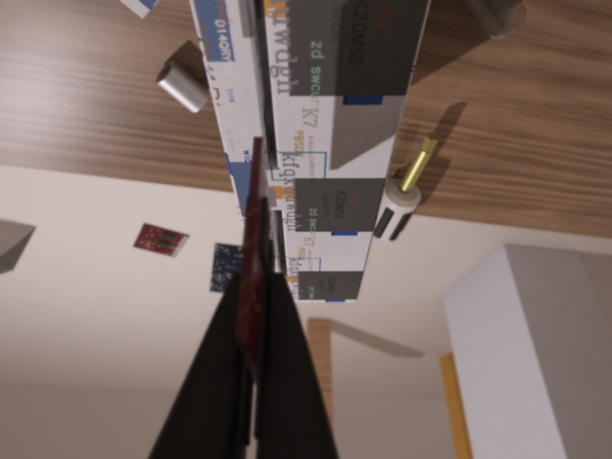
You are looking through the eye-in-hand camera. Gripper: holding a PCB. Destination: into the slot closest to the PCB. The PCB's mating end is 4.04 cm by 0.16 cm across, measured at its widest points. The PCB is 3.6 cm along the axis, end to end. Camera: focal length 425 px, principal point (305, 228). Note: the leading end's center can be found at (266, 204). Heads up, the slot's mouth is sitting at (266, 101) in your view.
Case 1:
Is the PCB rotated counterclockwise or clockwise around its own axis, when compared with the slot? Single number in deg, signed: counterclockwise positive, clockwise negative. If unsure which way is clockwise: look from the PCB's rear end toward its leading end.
0
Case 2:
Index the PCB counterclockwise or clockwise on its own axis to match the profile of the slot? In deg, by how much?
0°
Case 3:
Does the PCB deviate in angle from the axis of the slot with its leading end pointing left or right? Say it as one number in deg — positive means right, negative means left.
0
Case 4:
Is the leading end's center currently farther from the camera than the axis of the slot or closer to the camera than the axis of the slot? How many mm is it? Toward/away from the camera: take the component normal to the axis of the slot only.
Farther, 15.1 mm
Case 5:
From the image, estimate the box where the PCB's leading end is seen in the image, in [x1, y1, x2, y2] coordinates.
[253, 136, 275, 250]
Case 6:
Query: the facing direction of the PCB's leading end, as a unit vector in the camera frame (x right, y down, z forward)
[0.00, -0.84, 0.54]
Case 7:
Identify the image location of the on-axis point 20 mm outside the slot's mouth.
(261, 177)
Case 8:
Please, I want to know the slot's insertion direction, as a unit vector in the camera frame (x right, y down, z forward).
[0.00, -0.84, 0.54]
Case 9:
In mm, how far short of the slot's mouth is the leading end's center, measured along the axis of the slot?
14.9 mm
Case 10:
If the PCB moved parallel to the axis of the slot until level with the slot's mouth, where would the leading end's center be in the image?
(270, 152)
